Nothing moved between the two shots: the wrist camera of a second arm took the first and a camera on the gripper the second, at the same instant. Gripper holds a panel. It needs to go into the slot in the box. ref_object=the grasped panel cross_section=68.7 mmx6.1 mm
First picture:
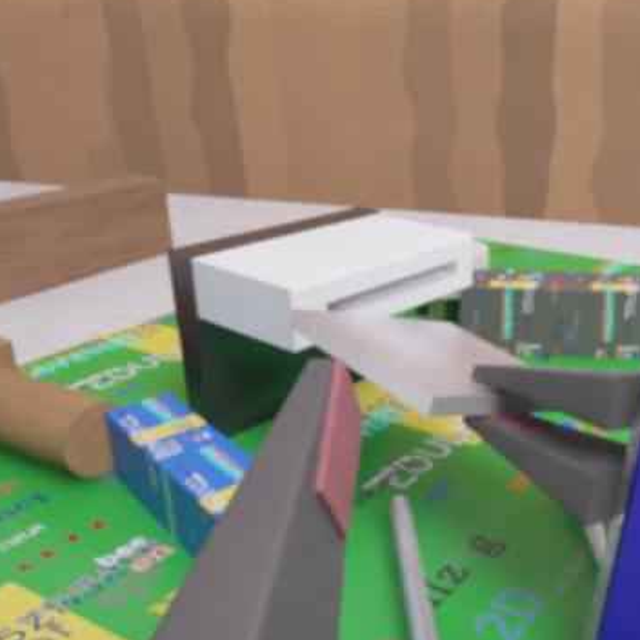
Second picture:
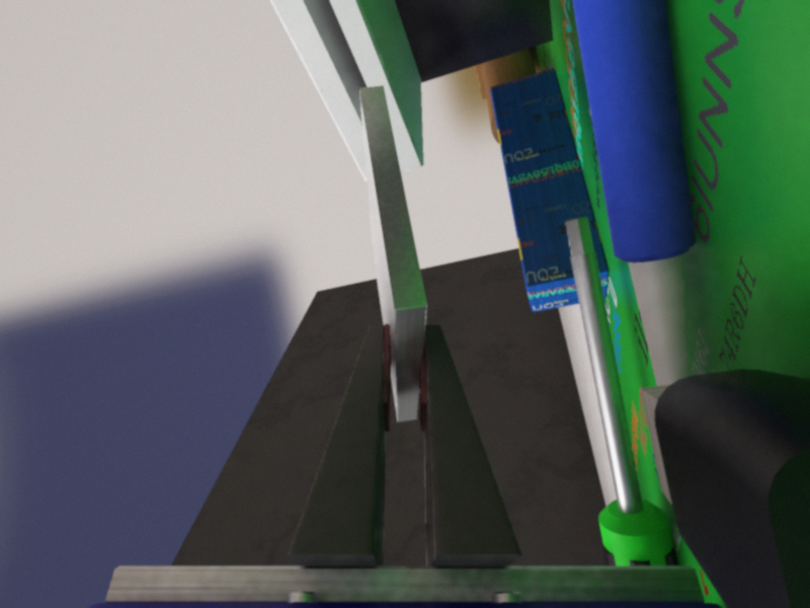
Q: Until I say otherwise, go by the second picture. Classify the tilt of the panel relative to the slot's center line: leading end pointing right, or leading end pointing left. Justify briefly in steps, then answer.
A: Leading end at (377,185)
50 mm back along its center line: (400,328)
If it were straight, that would be at (370,322)
The difference has a component of 31.0 px right
At about 3.93 px/mm, that's 31.0 / 3.93 = 7.9 mm
Its rear end leans asin(7.9 / 50) = 9° that way, so its leading end points left
Answer: left

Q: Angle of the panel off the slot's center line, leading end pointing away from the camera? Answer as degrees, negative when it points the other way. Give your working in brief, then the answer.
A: If it were straight, the panel would be seen about 42° from end-on
It's seen about 46° from end-on
Its rear end leans 46 - 42 = 4° away from the camera, so its leading end points toward the camera
Answer: -4

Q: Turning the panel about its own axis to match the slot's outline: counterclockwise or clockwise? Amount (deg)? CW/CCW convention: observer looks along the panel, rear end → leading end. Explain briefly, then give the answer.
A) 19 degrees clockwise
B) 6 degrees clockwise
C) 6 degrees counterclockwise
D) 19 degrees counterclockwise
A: Across its leading end, its midline runs from (367,186) to (387,184)
Matched to the slot, that would run from (368,188) to (386,182)
So it's rolled about 19° clockwise
Answer: D

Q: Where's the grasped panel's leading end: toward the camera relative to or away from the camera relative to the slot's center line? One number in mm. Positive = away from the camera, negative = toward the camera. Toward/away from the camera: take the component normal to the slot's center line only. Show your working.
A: The second picture: leading end at (377,185), slot at (337,46)
The first picture: leading end at (376,324), slot at (397,287)
Let g be the gap along the axis, d the offset away from the second picture's camera, and s the offset to the right in the second picture
s ≈ 15.4 mm
In the second picture it looks 34.7 mm out along the axis: 0.47 g + 0.88 d - 0.09 s = 34.7
In the first picture it looks -3.5 mm out along the axis: 0.74 g - 0.67 d - 0.04 s = -3.5
Solving: g = 22.4 mm, d = 29.0 mm
Answer: 29.0
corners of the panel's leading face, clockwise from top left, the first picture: (293,307), (450,323), (445,338), (287,326)
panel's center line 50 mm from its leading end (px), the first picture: (481,385)
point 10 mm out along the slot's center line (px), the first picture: (417,292)
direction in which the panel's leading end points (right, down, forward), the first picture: [-0.73, -0.36, 0.58]
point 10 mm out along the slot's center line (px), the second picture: (334,65)
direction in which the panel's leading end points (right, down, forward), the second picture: [-0.15, -0.85, 0.50]
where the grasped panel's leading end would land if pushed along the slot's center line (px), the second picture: (379,139)
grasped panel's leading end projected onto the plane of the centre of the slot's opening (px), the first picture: (330,310)

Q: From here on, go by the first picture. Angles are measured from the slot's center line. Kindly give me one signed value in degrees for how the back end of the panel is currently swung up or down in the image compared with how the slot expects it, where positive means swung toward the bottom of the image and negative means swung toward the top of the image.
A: +9°

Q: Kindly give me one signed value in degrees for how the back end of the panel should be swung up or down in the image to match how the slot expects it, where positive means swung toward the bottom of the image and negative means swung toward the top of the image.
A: -9°
